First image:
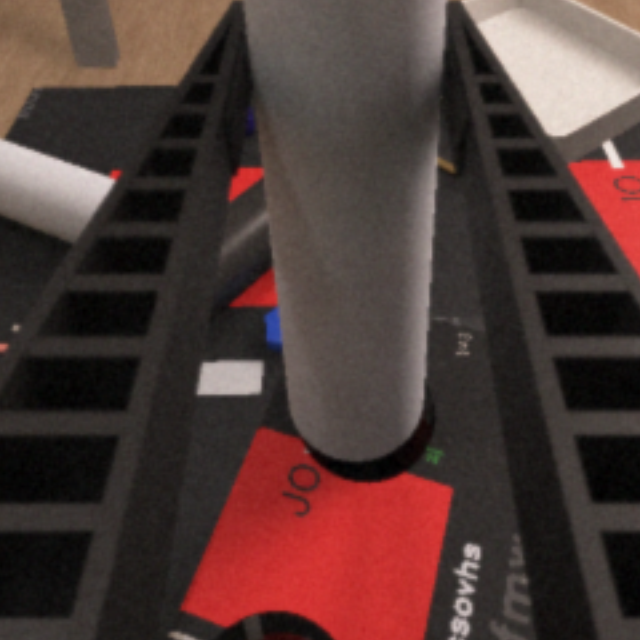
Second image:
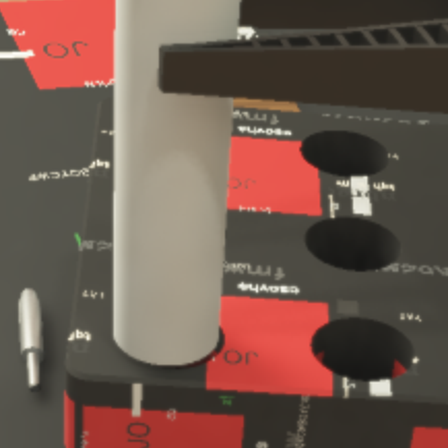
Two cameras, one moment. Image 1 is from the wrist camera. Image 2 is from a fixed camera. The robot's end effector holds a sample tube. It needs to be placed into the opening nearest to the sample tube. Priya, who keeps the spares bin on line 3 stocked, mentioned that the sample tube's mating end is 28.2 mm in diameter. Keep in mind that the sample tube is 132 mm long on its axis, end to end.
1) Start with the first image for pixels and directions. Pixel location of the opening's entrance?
(365, 411)
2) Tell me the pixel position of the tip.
(356, 396)
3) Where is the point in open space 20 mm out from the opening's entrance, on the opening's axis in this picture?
(366, 353)
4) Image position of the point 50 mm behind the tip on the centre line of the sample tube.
(351, 228)
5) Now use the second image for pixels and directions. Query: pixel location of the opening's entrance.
(171, 335)
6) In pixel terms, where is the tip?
(166, 335)
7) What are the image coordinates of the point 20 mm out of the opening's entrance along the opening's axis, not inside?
(174, 273)
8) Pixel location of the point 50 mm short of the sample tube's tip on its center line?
(171, 171)
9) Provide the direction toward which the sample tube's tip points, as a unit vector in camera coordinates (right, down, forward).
[-0.11, 0.70, 0.71]
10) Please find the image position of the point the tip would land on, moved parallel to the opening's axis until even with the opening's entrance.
(165, 341)
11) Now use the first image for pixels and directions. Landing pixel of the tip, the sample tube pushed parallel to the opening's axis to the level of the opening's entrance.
(356, 401)
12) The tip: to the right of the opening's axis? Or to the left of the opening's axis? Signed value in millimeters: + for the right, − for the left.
-2.1
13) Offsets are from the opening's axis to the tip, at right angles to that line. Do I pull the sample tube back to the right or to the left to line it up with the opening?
right
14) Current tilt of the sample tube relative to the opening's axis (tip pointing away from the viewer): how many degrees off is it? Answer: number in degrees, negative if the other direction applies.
-1
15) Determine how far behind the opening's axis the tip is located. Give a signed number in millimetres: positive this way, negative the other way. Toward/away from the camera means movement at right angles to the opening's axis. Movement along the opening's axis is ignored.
2.2
